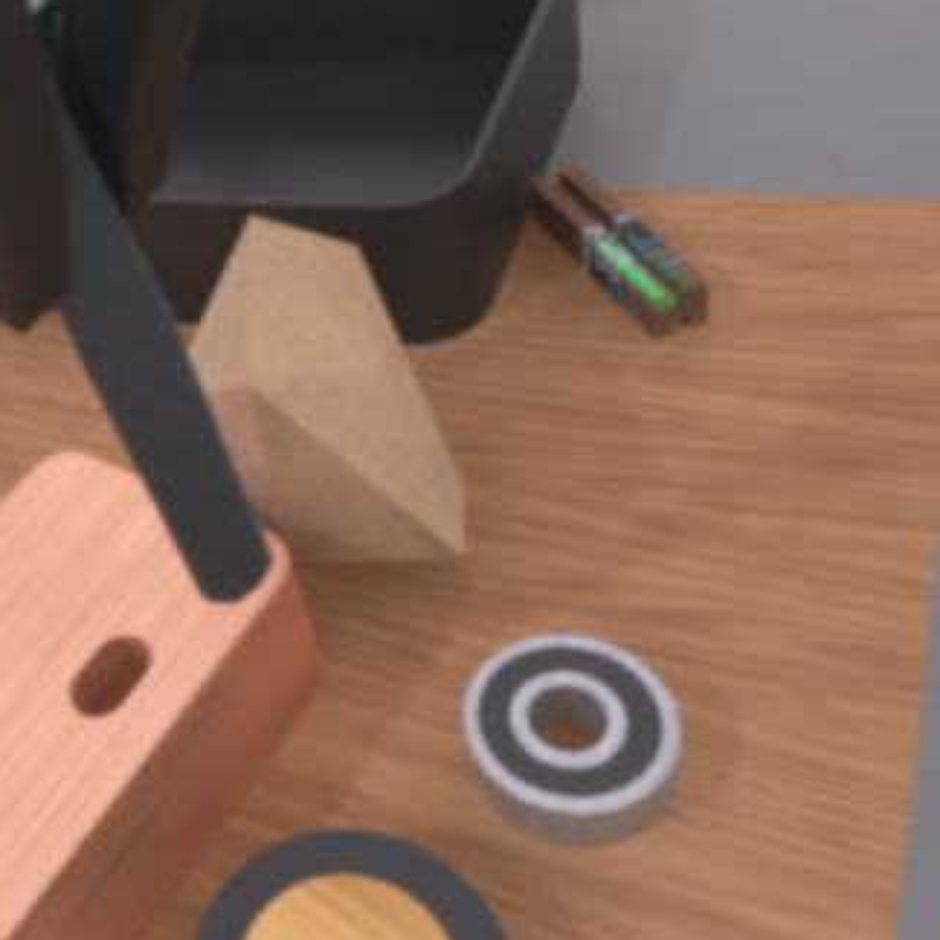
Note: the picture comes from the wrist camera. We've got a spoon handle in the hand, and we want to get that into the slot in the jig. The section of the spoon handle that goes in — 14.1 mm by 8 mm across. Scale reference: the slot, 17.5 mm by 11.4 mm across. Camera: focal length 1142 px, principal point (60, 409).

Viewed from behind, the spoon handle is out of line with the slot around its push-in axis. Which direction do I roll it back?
Counterclockwise
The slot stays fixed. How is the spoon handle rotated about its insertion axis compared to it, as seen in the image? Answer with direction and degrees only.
clockwise 21 degrees
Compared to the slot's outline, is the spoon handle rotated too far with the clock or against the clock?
with
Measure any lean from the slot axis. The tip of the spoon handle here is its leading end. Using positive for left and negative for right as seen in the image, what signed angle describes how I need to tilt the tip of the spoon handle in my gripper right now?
3°
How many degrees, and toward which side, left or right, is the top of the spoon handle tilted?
3 degrees, left
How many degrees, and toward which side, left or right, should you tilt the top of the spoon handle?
3 degrees, right
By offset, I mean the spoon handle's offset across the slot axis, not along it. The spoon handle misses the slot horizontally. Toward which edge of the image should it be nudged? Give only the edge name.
left
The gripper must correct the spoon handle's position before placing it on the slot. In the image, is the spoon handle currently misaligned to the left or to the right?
To the right
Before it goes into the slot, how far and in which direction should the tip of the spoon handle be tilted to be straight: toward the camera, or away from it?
2° toward the camera
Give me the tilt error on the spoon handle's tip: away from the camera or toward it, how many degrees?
Away from the camera, 2°
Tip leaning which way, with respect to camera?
Away from the camera.
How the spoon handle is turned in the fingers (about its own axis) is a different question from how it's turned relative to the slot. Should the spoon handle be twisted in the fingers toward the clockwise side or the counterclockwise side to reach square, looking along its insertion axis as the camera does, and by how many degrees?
the counterclockwise side, 21 degrees
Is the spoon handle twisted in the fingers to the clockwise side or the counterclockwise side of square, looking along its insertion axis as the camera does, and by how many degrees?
the clockwise side, 21 degrees
